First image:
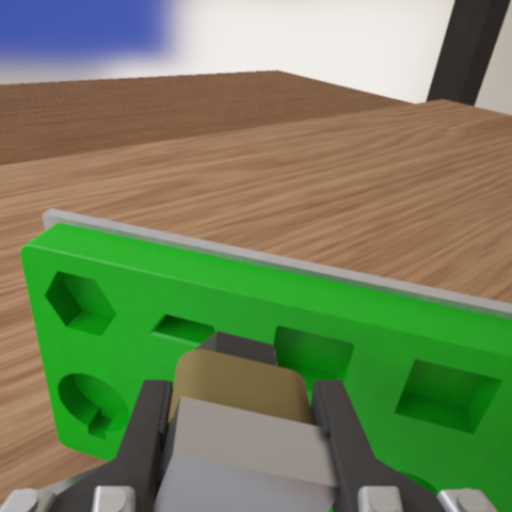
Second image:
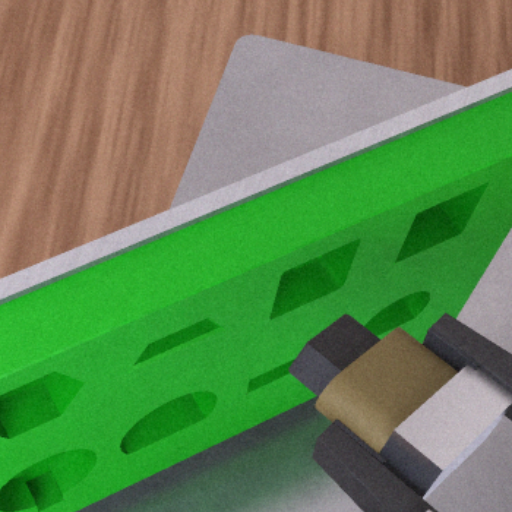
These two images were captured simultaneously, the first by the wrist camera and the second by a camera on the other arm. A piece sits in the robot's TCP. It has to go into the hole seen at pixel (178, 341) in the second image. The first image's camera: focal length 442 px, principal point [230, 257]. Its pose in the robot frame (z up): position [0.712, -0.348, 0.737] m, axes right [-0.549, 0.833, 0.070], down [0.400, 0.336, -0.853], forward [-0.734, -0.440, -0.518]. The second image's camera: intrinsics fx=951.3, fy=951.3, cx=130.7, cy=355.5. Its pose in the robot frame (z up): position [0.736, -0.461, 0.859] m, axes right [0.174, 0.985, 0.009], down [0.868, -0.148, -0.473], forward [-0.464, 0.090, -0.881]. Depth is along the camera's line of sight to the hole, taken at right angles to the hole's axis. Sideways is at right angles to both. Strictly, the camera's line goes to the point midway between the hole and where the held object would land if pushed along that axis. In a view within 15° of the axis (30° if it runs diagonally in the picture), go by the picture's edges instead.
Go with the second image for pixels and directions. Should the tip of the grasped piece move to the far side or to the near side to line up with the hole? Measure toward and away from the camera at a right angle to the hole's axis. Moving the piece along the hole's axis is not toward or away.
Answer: far side
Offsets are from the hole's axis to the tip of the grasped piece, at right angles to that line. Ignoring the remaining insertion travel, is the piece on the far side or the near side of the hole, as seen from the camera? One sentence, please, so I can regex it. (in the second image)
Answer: It is on the near side.
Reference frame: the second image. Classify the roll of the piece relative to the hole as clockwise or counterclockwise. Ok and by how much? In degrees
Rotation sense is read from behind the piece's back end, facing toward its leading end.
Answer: 12.9° clockwise
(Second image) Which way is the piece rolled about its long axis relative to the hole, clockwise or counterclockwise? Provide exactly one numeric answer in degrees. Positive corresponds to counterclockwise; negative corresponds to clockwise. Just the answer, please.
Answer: -12.9
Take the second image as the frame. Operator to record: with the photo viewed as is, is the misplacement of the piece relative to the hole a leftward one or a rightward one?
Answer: Rightward
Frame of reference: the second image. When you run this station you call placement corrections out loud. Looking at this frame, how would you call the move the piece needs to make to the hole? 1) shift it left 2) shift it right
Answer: 1
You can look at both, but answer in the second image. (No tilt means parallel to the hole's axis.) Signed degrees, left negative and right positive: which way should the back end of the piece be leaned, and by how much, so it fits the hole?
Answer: -16.0°
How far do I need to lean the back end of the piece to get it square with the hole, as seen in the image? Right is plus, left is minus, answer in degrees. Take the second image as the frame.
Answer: -16.0°
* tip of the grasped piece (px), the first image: [240, 347]
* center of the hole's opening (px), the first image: [187, 332]
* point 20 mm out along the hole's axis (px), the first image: [165, 370]
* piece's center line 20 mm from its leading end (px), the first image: [242, 403]
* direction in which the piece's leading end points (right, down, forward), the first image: [0.00, -0.48, 0.88]
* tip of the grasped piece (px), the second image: [322, 337]
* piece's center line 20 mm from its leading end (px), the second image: [384, 388]
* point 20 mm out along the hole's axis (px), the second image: [213, 399]
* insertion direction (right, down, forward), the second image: [-0.45, -0.79, 0.42]
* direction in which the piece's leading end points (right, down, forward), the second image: [-0.68, -0.62, 0.38]
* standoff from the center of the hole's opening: 26.2 mm
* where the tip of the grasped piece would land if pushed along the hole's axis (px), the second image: [268, 259]
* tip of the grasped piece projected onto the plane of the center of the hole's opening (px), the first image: [261, 295]
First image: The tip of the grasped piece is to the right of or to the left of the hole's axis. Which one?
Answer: right
